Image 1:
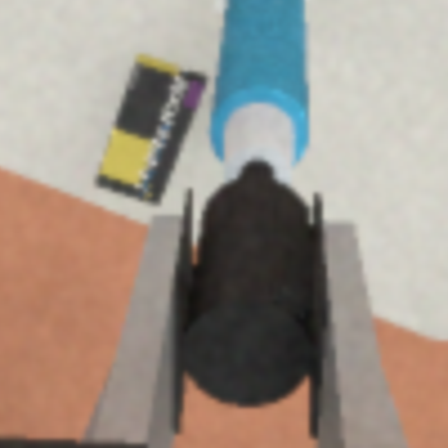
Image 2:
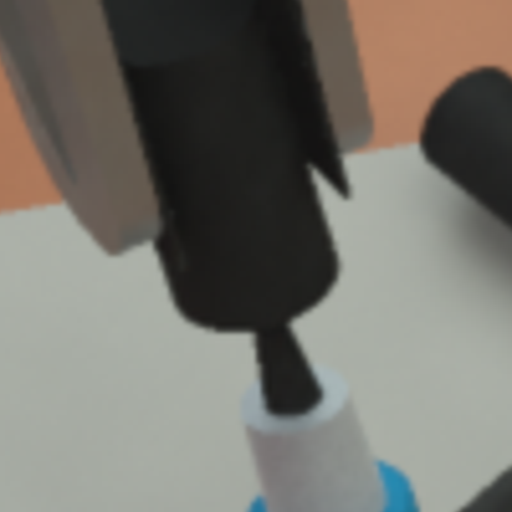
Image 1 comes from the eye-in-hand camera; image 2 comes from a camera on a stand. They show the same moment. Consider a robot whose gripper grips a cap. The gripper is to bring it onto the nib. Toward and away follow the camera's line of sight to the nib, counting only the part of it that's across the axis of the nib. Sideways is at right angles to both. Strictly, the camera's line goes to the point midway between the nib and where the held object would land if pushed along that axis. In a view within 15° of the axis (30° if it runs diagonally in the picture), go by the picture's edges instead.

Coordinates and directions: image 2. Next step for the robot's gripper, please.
It's lined up and straight, so push it straight on.
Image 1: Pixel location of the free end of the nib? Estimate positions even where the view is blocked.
[255, 206]
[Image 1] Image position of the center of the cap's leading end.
[255, 223]
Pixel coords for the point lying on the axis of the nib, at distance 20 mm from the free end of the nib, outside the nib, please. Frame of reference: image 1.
[252, 274]
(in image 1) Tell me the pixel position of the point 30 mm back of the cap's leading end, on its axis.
[247, 337]
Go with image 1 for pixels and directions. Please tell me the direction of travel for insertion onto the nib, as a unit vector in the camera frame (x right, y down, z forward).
[0.07, -0.51, 0.86]
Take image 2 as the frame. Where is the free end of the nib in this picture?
[269, 323]
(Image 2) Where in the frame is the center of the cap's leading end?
[257, 282]
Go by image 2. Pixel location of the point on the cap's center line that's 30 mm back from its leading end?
[178, 46]
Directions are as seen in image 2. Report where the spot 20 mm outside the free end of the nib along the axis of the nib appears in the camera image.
[221, 170]
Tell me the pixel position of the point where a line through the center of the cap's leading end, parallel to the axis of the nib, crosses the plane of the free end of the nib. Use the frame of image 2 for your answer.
[270, 323]
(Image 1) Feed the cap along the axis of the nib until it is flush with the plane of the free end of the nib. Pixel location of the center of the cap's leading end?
[256, 205]
